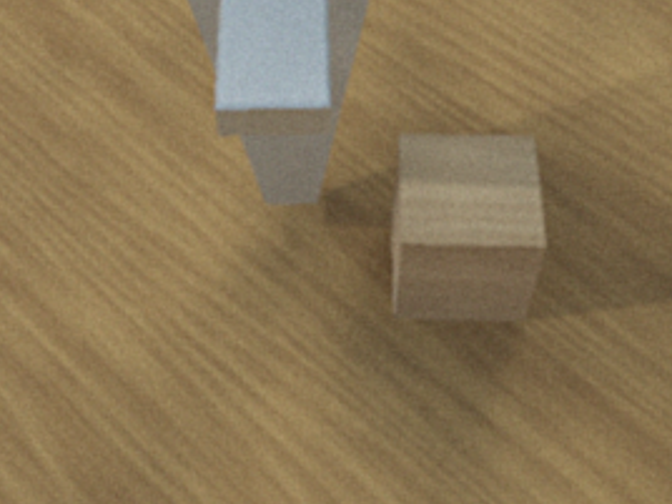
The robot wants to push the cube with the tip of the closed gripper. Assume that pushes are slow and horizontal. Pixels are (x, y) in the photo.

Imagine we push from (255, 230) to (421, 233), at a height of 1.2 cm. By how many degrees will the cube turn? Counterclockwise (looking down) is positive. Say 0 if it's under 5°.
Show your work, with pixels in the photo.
In the photo, it goes mostly right.
The center of mass is at (462, 228). Projected to the push's height, it's at (461, 234).
The push's line passes through the center of mass.
Pushing right, through the center of mass, slides it with almost no turn.
Answer: 0
